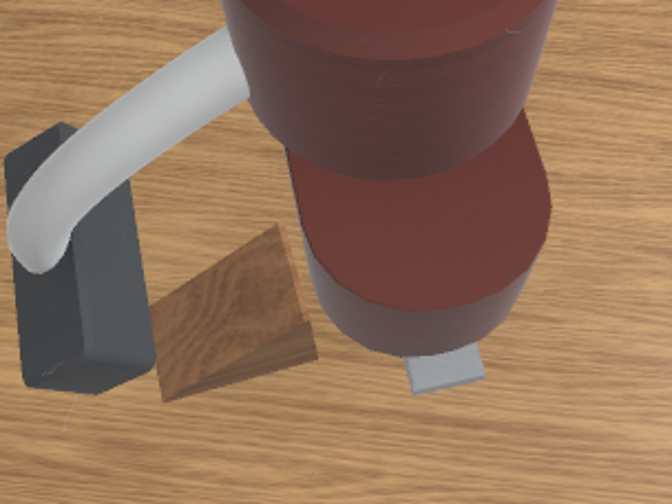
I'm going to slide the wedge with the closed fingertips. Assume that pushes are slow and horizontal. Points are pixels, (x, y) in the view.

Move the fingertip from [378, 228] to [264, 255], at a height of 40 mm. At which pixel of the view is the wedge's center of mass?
[248, 315]

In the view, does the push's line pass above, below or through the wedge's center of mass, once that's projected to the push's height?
Above it

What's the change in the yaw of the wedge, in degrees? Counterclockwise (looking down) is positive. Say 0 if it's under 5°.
12
